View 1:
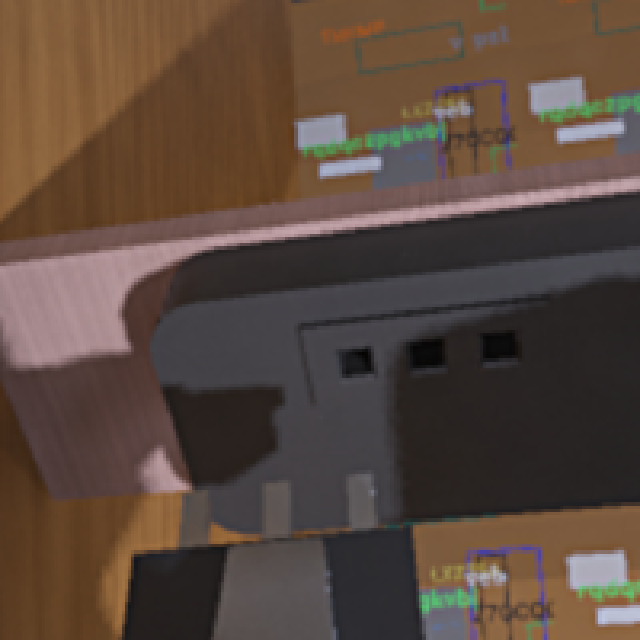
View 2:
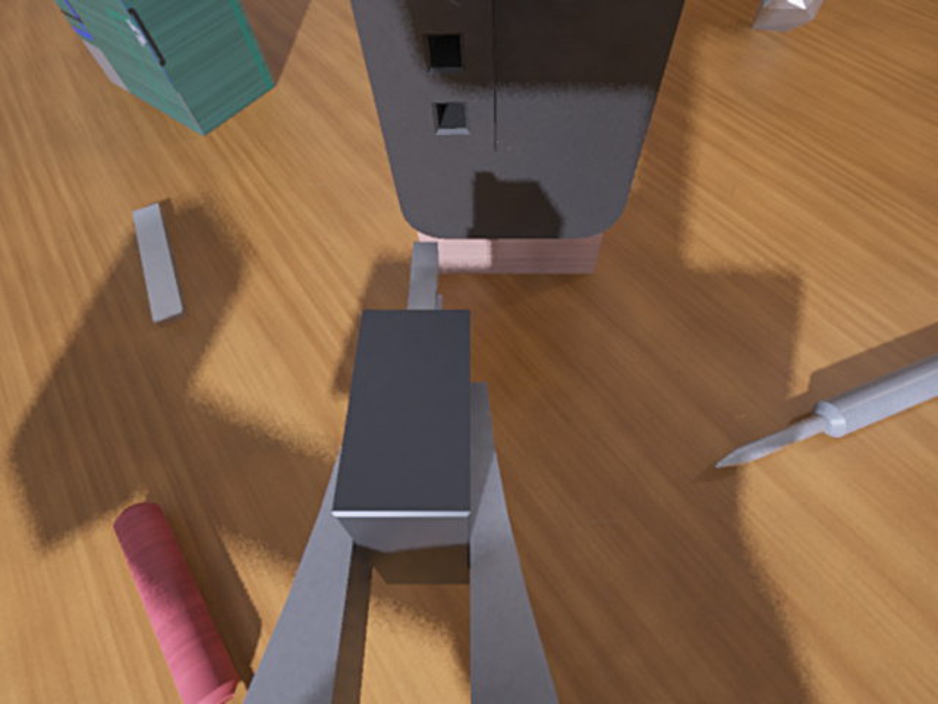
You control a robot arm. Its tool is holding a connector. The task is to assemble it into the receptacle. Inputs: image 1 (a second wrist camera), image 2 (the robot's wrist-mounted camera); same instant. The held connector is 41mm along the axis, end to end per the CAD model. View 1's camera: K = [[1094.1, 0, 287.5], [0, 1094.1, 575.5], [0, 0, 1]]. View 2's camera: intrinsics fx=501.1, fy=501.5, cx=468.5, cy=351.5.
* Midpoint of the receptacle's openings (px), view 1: (426, 357)
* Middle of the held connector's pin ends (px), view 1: (278, 491)
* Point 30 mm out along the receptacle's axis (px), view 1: (425, 468)
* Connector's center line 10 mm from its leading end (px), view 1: (278, 539)
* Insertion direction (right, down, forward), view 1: [0.10, -0.69, 0.72]
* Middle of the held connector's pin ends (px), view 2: (431, 301)
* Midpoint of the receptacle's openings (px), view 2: (444, 54)
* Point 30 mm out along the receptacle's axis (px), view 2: (430, 183)
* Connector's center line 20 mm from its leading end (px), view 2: (425, 406)
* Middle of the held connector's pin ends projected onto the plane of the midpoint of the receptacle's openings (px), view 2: (445, 159)
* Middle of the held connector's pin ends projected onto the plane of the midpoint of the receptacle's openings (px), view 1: (299, 360)

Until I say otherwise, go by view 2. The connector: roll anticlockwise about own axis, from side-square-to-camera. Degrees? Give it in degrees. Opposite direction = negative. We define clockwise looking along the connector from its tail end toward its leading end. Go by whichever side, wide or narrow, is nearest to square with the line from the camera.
5.5

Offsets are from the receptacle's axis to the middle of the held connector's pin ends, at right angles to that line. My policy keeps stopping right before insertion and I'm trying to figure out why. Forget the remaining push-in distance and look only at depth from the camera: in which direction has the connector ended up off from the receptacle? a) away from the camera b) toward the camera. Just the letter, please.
a

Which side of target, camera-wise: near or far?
Far.

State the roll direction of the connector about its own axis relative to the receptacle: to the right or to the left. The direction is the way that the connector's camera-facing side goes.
Right

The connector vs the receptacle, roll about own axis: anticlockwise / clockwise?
Clockwise

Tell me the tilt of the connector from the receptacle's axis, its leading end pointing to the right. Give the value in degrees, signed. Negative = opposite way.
-1.7

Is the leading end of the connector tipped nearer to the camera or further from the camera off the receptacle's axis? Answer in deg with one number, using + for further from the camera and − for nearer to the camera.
5.5

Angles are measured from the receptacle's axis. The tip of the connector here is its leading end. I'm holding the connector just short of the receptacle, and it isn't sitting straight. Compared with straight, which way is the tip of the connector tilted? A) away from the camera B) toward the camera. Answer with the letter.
A

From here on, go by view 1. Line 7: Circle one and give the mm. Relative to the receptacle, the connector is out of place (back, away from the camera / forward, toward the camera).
Back, away from the camera, 2.6 mm
